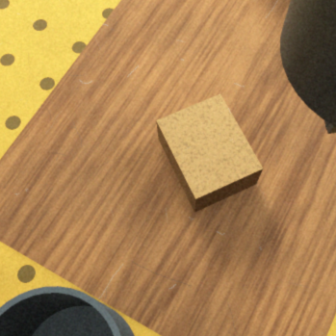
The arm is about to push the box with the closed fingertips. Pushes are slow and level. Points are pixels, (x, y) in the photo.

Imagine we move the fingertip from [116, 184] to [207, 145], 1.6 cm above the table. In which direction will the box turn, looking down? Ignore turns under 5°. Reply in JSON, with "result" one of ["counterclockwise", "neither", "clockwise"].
{"result": "clockwise"}
